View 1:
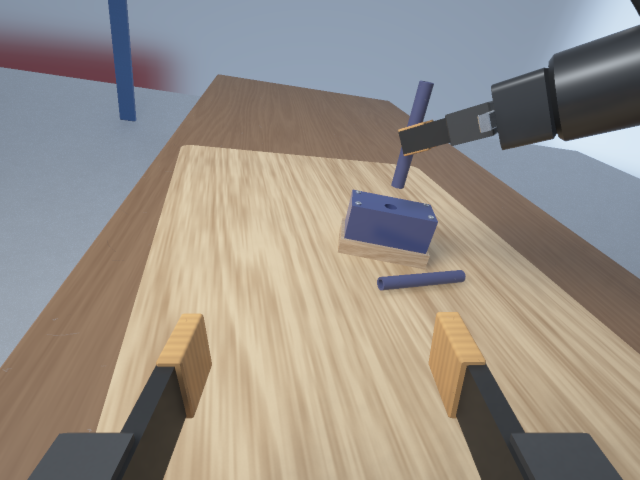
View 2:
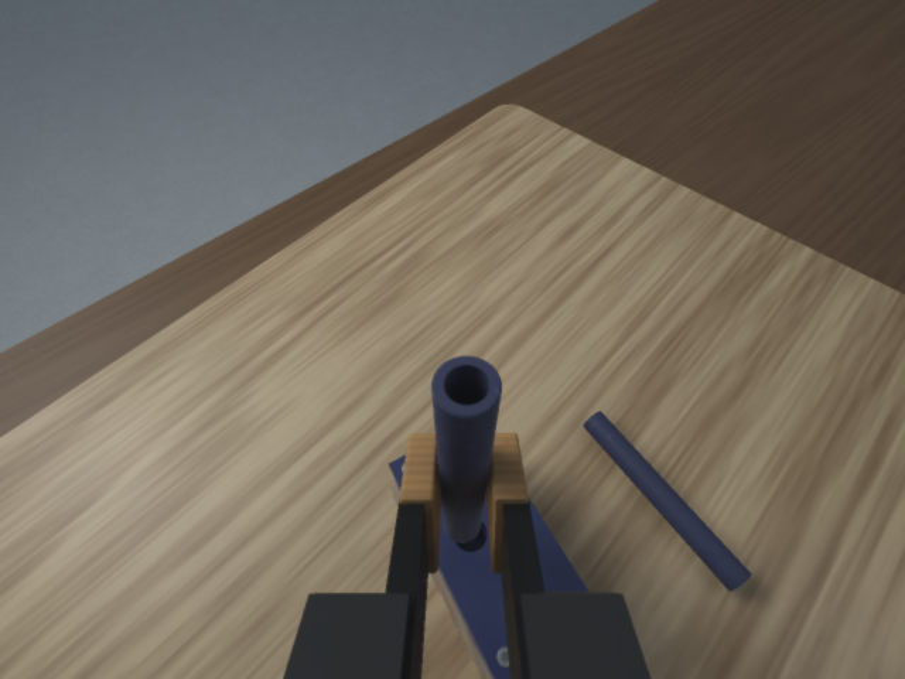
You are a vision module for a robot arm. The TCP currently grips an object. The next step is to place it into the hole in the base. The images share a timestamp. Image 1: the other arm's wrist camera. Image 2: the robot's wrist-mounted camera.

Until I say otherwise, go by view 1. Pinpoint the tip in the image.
(397, 186)

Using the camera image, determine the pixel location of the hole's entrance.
(390, 206)

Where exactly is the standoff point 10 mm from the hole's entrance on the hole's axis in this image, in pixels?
(393, 196)

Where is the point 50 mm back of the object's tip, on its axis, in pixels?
(414, 126)

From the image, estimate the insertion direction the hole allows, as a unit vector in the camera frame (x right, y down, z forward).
[-0.16, 0.85, 0.51]

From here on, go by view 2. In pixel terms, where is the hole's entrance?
(470, 533)

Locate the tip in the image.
(462, 523)

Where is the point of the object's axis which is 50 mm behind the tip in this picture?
(464, 461)

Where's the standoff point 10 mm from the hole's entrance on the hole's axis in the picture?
(470, 526)

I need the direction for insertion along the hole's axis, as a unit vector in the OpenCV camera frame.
[0.02, 0.55, 0.84]

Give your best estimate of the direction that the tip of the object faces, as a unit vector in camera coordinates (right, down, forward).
[0.01, 0.57, 0.82]

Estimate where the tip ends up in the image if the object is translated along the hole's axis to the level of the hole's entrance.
(462, 537)

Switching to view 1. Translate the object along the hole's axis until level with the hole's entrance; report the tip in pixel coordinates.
(390, 208)

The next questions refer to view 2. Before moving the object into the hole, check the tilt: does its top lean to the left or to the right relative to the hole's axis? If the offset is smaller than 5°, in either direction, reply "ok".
ok

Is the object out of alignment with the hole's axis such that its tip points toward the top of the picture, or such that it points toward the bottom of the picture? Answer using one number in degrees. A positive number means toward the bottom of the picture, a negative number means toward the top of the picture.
1.4

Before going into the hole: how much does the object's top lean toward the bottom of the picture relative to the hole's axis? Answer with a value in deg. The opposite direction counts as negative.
-1.4

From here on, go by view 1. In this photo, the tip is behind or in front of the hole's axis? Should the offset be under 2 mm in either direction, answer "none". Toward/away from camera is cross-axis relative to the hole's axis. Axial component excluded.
In front

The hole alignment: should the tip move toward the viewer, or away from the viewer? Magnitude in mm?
Away, 3 mm
